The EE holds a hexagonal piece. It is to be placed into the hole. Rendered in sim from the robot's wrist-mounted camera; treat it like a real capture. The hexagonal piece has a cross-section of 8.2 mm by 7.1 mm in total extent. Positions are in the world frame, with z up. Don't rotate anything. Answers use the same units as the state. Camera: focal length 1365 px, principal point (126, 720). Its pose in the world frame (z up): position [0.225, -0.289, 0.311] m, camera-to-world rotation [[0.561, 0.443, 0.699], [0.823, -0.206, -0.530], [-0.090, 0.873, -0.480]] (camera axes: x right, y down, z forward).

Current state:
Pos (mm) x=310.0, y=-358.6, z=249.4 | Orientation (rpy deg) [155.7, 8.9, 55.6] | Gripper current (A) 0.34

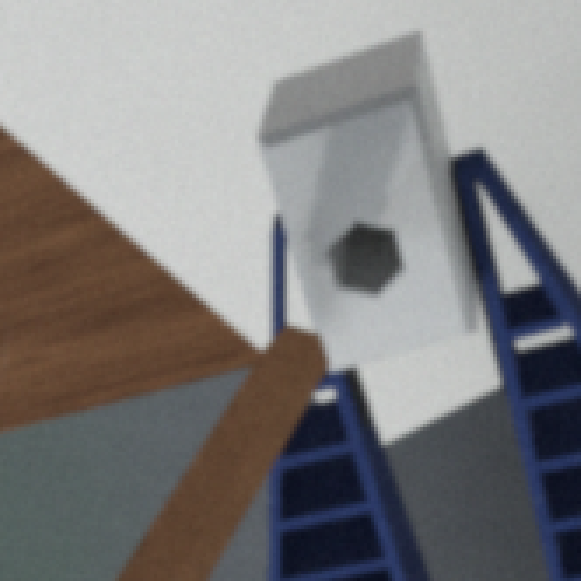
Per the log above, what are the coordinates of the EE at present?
x=310.0, y=-358.6, z=249.4
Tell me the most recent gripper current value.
0.34 A
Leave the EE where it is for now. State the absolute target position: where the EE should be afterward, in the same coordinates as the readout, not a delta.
x=310.0, y=-358.6, z=249.4
